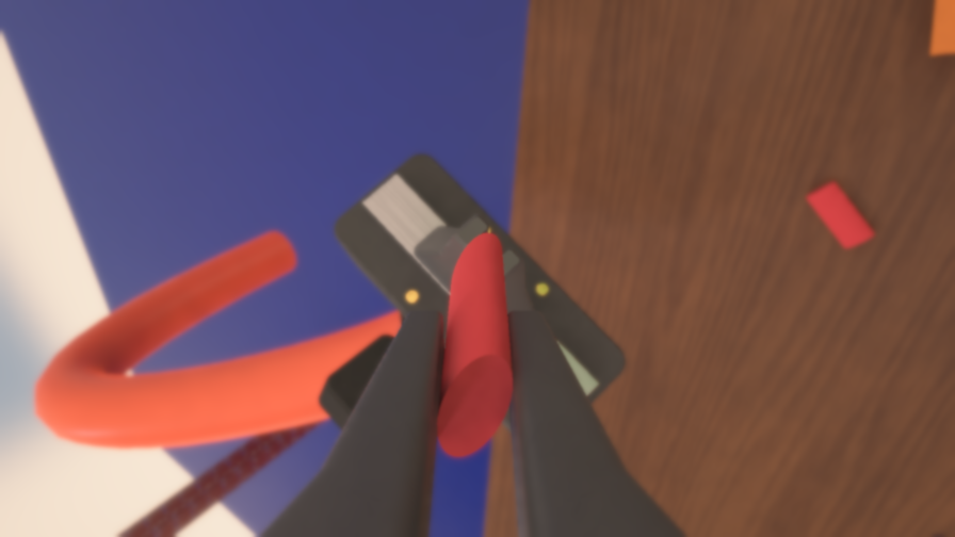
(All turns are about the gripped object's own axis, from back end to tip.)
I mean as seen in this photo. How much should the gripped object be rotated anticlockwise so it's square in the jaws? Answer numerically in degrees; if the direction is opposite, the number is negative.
19
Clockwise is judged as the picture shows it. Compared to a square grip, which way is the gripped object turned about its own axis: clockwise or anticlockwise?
Clockwise
